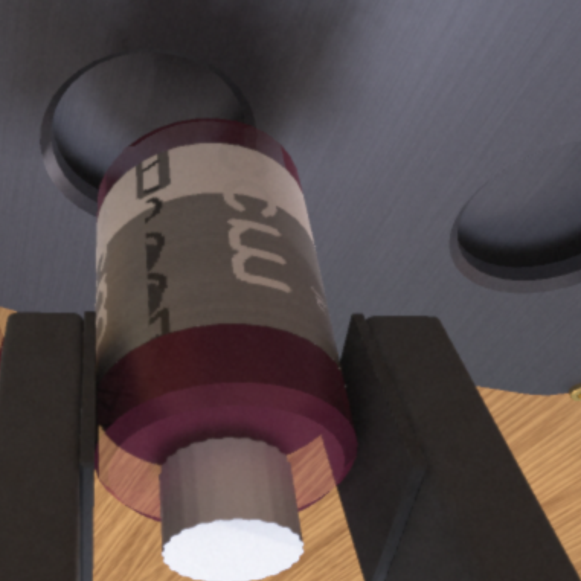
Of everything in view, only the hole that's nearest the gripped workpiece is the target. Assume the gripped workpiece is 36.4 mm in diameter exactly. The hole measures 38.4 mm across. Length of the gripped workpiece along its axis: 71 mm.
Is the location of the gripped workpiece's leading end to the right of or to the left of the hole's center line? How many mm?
right, 9.4 mm
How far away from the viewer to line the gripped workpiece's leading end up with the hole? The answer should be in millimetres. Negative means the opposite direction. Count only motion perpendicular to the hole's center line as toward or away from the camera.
1.3
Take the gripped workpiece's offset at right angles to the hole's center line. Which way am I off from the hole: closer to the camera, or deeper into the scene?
Closer to the camera.
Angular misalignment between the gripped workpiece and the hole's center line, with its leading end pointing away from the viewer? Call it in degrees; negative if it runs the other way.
1
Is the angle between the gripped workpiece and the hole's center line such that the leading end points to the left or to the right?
left
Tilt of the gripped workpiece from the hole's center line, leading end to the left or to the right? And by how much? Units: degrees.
left, 3°
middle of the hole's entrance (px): [147, 147]
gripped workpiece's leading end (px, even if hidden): [197, 198]
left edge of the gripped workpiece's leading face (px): [108, 202]
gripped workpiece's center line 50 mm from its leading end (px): [219, 421]
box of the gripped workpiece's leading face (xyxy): [109, 121, 287, 262]
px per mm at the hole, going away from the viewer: 4.2
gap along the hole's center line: 16.6 mm
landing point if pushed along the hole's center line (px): [195, 140]
